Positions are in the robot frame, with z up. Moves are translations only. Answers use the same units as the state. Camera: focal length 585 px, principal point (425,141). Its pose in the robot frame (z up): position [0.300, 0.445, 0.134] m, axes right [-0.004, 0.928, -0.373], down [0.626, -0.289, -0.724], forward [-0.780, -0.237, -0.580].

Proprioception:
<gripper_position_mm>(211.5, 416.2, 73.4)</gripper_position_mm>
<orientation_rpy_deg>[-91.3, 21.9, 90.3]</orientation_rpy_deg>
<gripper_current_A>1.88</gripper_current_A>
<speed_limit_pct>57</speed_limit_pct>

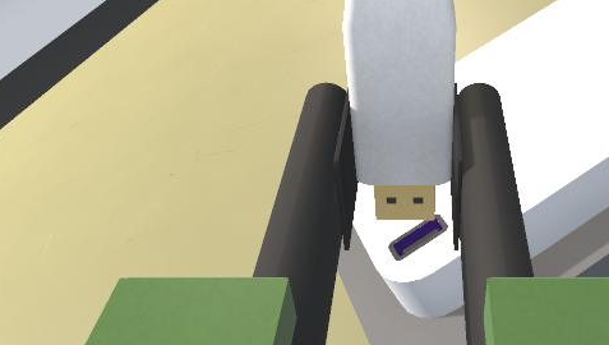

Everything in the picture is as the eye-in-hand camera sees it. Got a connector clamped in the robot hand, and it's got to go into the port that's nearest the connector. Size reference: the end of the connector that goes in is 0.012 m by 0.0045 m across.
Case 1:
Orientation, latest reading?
[-91.3, 21.9, 90.3]
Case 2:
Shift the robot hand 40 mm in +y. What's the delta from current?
(0.0, 40.0, 0.0)
